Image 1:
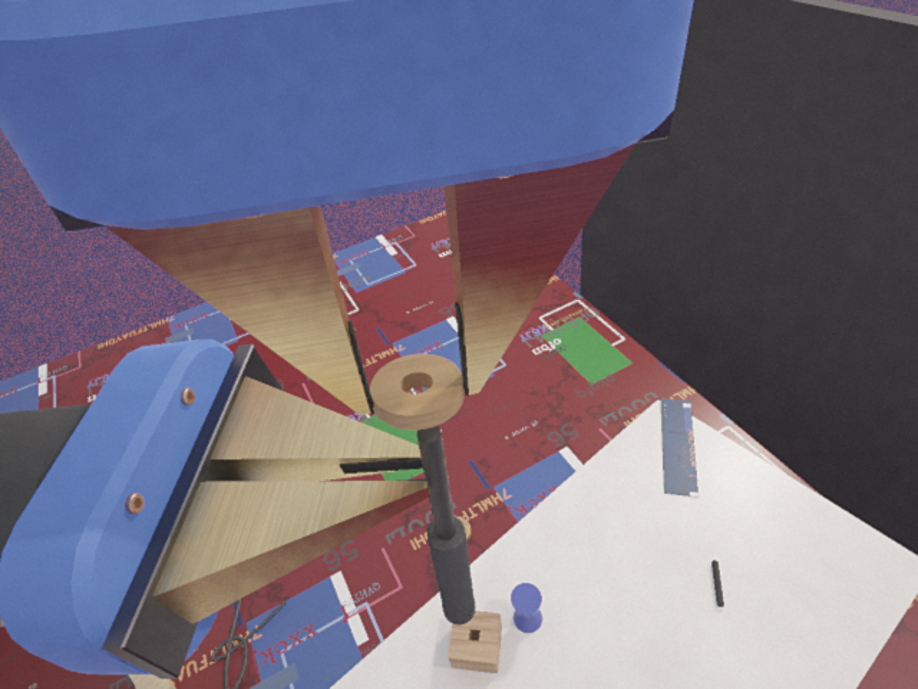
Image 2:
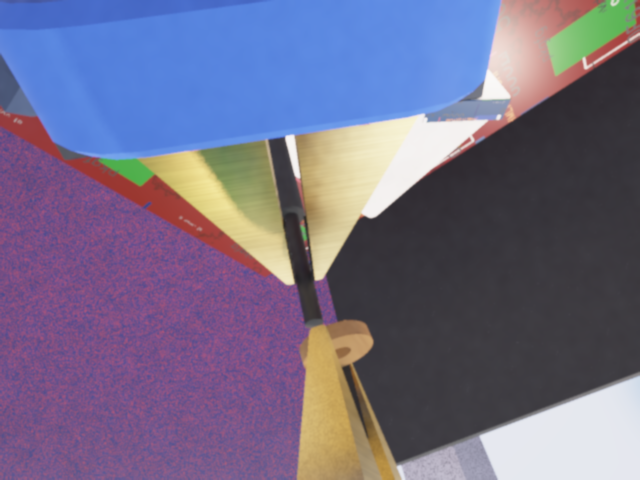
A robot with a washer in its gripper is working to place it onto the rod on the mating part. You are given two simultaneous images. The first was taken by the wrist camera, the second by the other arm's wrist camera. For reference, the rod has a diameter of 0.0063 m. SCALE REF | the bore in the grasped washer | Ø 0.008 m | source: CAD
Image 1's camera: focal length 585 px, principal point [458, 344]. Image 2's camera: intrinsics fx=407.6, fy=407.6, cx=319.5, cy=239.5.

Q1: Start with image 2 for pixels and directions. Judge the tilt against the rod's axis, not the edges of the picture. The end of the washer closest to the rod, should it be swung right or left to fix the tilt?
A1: It should be swung right.
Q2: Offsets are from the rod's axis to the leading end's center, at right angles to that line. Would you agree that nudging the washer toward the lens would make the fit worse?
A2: Yes
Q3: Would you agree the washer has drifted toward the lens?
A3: Yes
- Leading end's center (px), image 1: [418, 397]
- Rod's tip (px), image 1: [428, 433]
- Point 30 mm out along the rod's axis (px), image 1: [413, 345]
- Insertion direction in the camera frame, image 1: [0.07, 0.73, 0.68]
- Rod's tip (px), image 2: [314, 323]
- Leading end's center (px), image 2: [333, 339]
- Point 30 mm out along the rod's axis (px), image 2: [335, 417]
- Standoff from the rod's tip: 7.9 mm
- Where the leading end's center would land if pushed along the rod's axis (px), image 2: [328, 317]
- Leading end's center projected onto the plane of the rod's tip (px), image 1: [422, 418]
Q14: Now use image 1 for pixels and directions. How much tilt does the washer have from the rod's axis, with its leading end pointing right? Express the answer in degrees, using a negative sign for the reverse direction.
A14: -1.1
